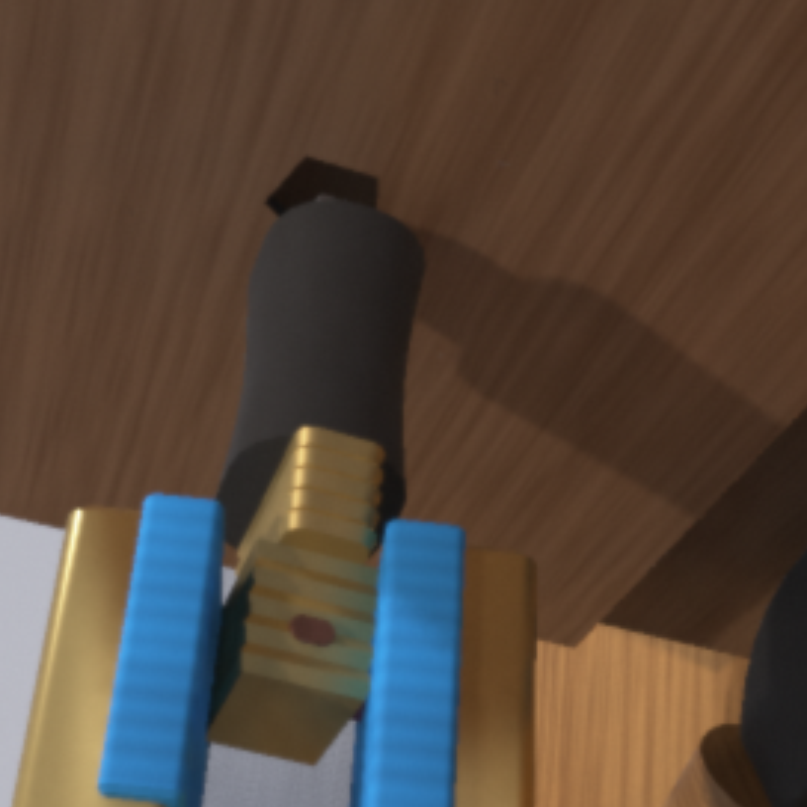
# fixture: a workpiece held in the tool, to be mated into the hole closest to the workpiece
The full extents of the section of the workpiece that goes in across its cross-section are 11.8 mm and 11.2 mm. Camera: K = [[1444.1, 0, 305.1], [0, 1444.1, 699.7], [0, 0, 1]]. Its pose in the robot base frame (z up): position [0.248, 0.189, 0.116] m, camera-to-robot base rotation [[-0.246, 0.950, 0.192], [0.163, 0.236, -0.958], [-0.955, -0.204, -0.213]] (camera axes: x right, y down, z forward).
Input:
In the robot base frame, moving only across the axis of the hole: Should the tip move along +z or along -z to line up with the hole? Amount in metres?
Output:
0.0021 m +z
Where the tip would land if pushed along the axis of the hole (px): (341, 219)
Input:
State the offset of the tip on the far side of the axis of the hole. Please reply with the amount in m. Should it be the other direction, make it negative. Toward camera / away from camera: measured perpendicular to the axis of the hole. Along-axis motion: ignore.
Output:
0.0017
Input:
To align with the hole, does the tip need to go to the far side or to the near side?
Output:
Near side
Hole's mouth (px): (326, 204)
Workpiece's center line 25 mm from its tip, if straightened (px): (320, 433)
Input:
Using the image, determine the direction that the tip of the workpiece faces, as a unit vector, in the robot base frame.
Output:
[-0.76, -0.65, -0.02]
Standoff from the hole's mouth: 0.0027 m
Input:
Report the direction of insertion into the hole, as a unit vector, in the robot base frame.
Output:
[-0.77, -0.64, 0.00]
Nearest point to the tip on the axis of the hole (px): (324, 223)
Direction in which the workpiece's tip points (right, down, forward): [0.10, -0.87, 0.48]
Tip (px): (340, 238)
